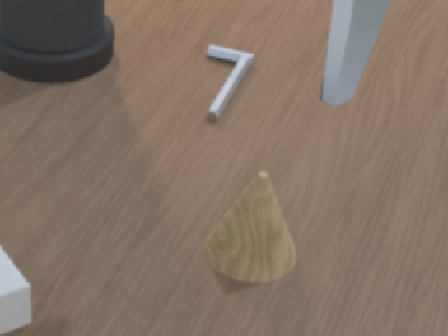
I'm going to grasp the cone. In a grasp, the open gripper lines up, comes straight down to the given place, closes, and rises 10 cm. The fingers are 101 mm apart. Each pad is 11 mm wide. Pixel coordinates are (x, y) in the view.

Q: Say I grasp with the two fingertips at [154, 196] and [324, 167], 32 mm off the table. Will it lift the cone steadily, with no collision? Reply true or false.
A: false
